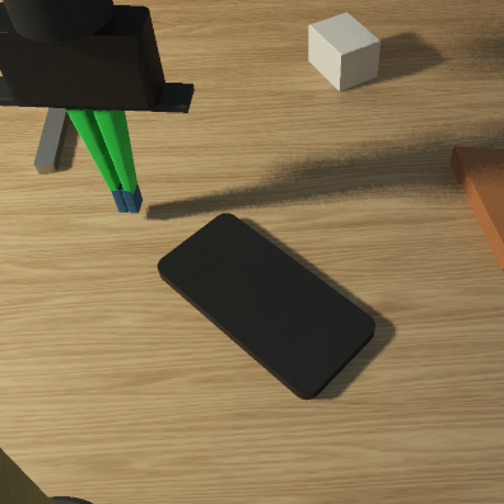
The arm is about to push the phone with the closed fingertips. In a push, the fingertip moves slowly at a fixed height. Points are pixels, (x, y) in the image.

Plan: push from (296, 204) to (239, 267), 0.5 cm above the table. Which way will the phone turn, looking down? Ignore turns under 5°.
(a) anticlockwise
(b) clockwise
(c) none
a
